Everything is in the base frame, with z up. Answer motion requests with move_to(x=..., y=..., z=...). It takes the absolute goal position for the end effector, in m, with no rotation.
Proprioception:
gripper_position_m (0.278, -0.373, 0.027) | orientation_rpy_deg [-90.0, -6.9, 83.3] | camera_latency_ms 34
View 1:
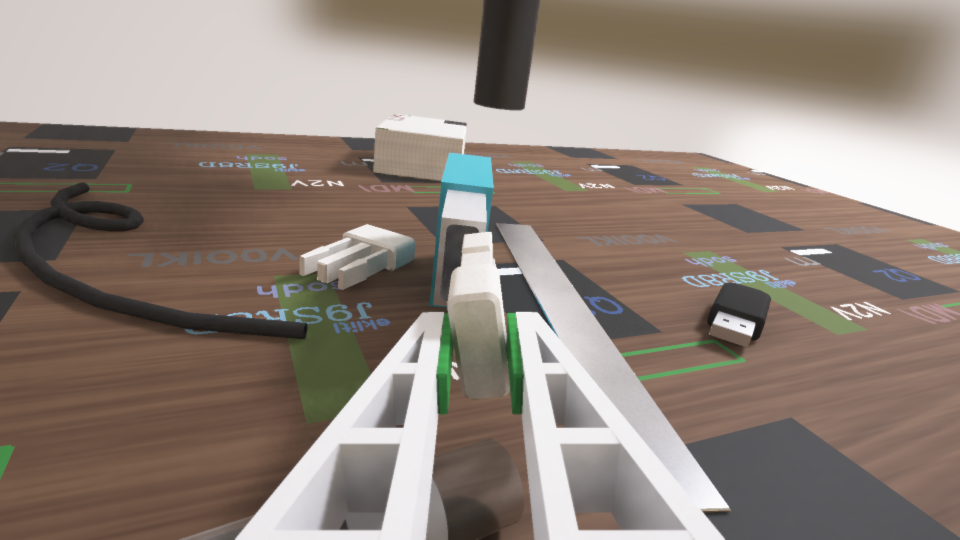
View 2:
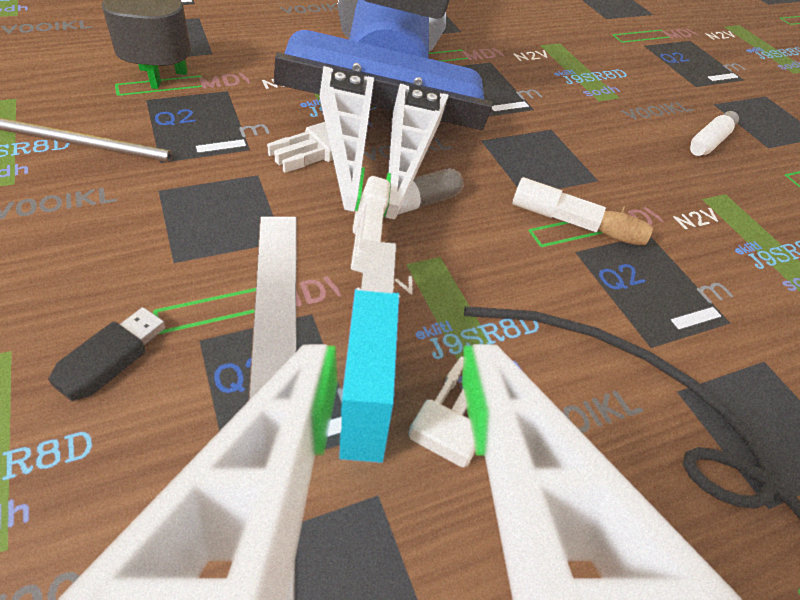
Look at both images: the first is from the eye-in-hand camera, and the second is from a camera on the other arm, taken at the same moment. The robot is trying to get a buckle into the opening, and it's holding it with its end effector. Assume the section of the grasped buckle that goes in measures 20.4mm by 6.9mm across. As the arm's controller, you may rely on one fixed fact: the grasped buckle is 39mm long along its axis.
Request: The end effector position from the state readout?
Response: (0.278, -0.373, 0.027)
